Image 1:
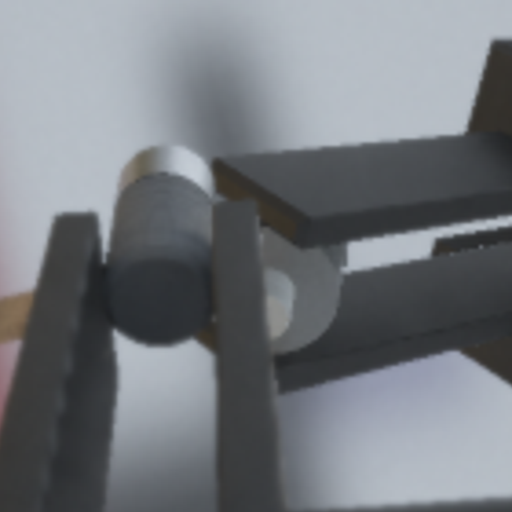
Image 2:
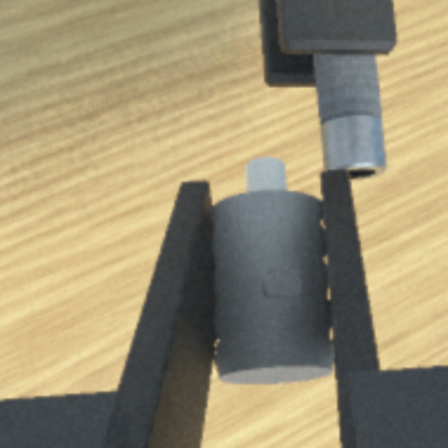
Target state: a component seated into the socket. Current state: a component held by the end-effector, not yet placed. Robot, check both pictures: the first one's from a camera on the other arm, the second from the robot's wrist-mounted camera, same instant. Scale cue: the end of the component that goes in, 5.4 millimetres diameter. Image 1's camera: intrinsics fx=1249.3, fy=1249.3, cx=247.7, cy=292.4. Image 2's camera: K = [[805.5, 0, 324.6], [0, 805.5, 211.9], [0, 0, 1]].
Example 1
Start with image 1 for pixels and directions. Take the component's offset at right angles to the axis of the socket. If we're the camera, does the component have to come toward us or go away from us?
toward us
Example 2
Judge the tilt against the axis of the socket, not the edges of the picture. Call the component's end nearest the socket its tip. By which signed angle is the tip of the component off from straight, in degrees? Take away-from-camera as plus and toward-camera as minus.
-3°
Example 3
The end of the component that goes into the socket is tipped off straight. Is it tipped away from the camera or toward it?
toward
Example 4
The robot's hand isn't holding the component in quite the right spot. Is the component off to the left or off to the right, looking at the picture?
It's off to the right.
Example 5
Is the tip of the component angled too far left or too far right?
Too far left
